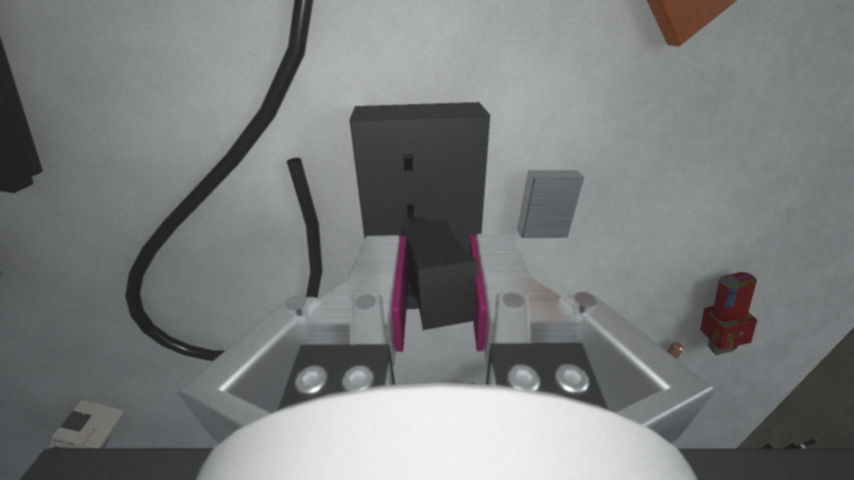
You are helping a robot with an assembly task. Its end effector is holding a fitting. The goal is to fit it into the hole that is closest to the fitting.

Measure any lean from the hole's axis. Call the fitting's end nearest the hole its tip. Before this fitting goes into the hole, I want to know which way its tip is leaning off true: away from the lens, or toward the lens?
Away from the lens
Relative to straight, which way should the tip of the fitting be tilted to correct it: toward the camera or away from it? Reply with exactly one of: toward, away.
toward
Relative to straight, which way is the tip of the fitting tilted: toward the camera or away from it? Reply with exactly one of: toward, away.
away
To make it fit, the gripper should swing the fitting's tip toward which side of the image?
Right
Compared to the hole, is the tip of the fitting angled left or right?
Left.
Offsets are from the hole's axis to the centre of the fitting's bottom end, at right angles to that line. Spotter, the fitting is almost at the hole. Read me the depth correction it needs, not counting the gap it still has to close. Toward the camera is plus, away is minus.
+2 mm
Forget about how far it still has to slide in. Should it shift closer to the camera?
Yes
